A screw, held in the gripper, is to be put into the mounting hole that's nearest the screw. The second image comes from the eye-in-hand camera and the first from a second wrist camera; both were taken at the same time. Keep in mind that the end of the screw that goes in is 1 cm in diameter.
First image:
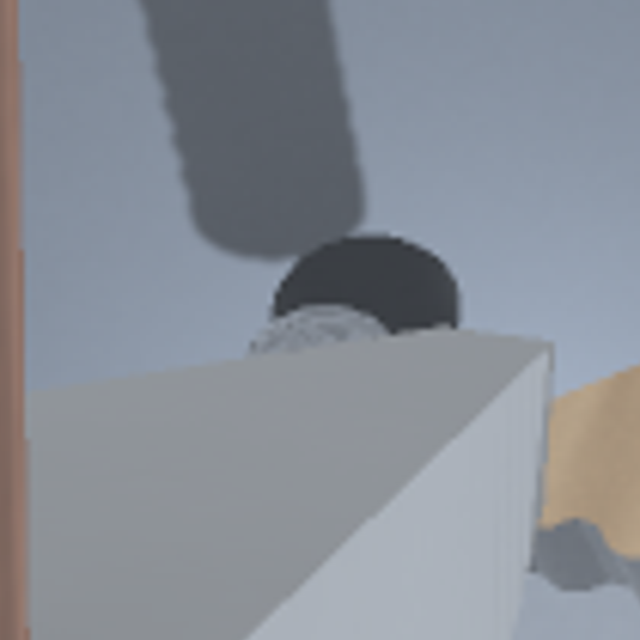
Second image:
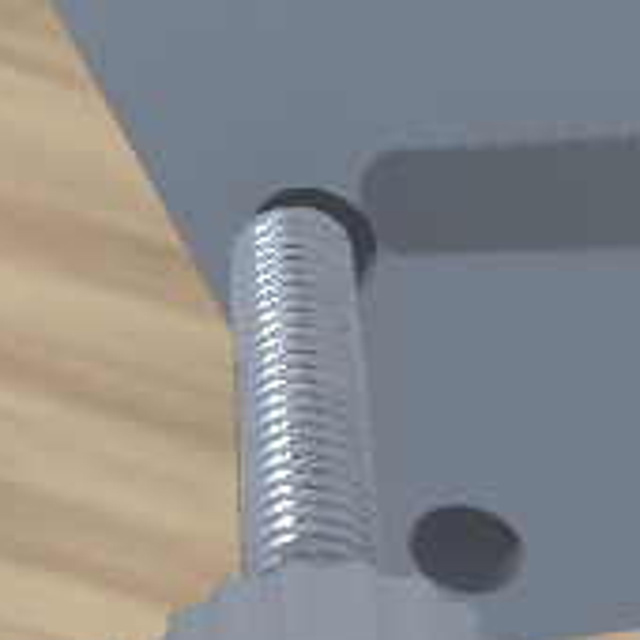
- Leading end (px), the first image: [324, 384]
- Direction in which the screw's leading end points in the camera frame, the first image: [-0.29, -0.48, 0.83]
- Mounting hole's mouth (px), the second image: [313, 246]

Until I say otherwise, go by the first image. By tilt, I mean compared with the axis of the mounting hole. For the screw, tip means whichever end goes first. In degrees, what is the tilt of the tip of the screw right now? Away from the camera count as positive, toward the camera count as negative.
+16°

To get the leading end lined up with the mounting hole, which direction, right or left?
Right

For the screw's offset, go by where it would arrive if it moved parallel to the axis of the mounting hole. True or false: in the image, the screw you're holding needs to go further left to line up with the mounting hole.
False
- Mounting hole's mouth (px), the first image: [367, 314]
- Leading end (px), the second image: [291, 255]

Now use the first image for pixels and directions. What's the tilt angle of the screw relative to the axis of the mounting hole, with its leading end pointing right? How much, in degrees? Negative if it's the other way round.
-4
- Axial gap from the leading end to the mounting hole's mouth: 6.3 mm
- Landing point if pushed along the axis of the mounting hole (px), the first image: [310, 318]
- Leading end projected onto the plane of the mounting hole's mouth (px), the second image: [310, 212]
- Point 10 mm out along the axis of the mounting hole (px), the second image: [282, 317]
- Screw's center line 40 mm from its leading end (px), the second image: [313, 616]

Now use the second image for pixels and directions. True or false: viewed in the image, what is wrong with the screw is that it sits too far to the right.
False

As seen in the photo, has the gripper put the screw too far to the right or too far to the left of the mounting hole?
It has put it too far to the left.
